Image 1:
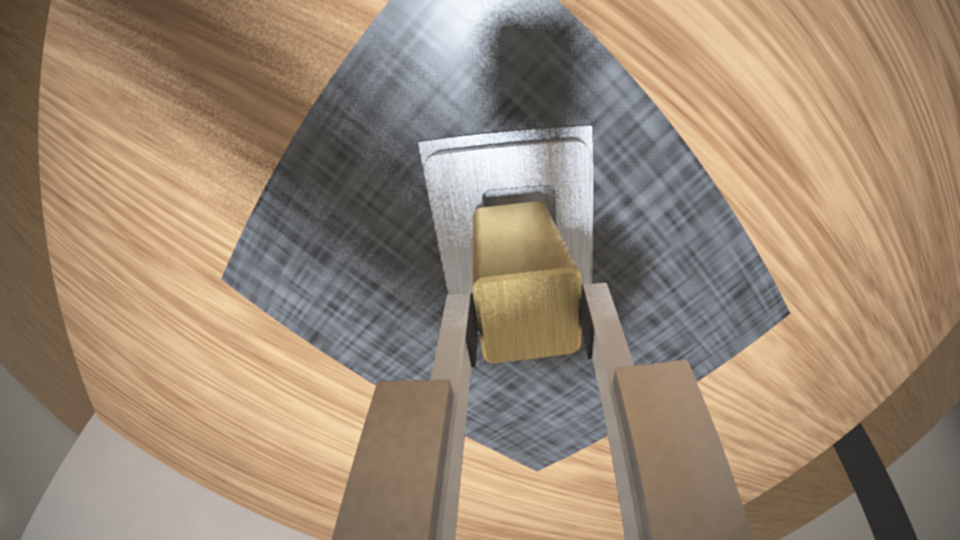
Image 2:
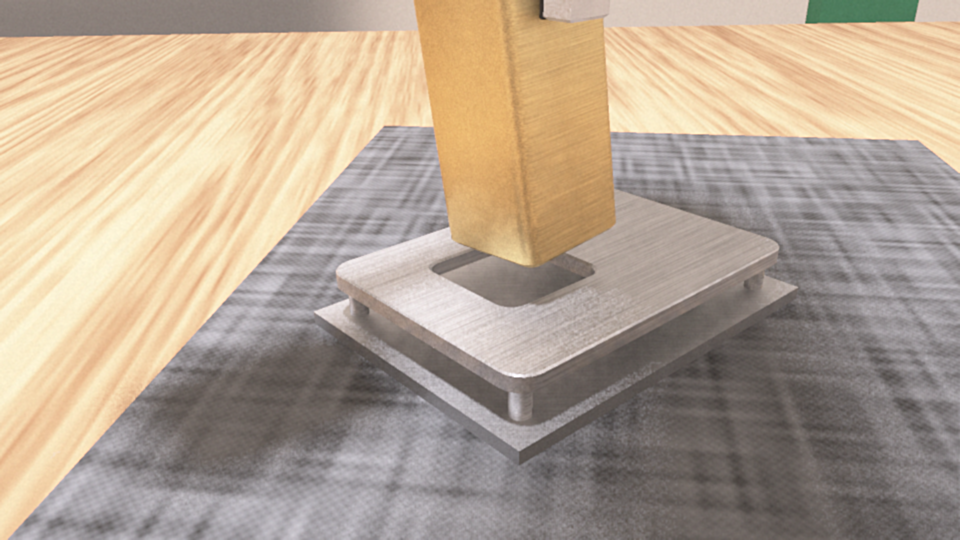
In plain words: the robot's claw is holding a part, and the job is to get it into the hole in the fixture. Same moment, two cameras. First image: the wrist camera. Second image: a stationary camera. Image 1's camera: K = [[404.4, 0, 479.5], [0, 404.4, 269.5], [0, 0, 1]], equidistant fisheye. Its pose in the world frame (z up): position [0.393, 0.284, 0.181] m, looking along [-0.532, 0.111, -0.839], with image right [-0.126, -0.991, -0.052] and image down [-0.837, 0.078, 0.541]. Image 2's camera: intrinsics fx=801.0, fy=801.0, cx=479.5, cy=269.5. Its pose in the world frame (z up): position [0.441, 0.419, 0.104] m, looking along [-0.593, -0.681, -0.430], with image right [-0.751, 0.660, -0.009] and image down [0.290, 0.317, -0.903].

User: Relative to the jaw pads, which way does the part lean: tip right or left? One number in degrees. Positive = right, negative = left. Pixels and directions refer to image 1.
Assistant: -5
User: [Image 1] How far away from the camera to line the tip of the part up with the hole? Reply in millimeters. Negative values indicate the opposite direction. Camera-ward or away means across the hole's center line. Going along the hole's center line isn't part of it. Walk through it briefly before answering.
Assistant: Image 1: tip at (512, 237), hole at (521, 221)
Image 2: tip at (533, 233), hole at (512, 267)
Let g be the gap along the axis, d the offset away from image 1's camera, and s the offset to the right in image 1
s ≈ -4.4 mm
In image 1 it looks 6.8 mm out along the axis: 0.44 g + 0.9 d + 0.02 s = 6.8
In image 2 it looks 8.4 mm out along the axis: 0.9 g + 0.29 d + 0.32 s = 8.4
Solving: g = 10.0 mm, d = 2.8 mm
Final answer: -2.8
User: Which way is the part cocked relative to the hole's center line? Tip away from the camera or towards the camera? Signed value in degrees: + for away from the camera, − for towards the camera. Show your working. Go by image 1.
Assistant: If it were straight, the part would be seen about 28° from end-on
It's seen about 23° from end-on
Its tail end leans 28 - 23 = 5° towards the camera, so its tip points away from the camera
Final answer: 5
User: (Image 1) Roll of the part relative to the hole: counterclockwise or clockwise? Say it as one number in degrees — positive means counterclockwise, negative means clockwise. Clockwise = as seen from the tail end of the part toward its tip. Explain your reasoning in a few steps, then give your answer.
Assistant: Across its tip, its midline runs from (478, 241) to (544, 234)
Matched to the hole, that would run from (478, 241) to (544, 234)
So it's rolled about 0°
Final answer: 0
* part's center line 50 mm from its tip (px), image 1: (525, 297)
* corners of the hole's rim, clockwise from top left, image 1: (481, 191), (554, 185), (557, 249), (489, 254)
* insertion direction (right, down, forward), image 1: [0.05, -0.54, 0.84]
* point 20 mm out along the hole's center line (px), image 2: (513, 193)
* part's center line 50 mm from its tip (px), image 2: (510, 28)
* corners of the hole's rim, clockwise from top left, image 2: (424, 265), (514, 233), (602, 269), (509, 309)
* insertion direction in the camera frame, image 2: [0.01, 0.90, 0.43]
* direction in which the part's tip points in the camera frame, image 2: [0.13, 0.90, 0.43]
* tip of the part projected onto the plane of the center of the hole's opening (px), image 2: (532, 270)
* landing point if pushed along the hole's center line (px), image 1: (511, 227)
